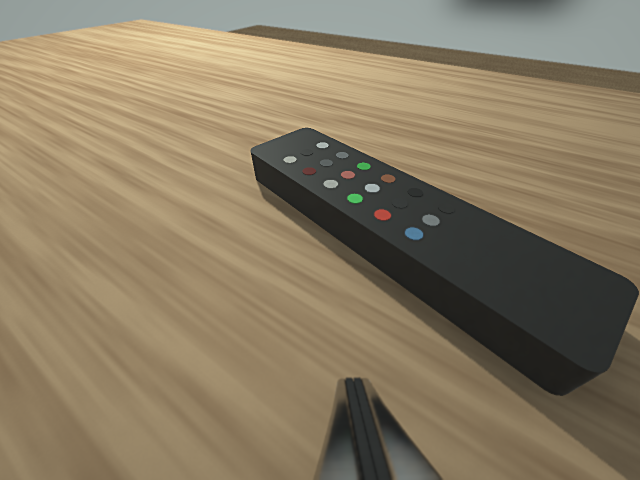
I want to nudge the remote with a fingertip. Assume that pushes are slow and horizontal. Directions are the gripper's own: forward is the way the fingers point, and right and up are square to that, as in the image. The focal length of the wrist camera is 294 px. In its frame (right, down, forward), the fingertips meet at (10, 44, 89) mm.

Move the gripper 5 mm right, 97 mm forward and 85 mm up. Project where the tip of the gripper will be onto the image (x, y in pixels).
(338, 163)

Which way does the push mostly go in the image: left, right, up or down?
up

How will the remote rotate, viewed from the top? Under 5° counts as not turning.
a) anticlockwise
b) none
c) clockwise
c
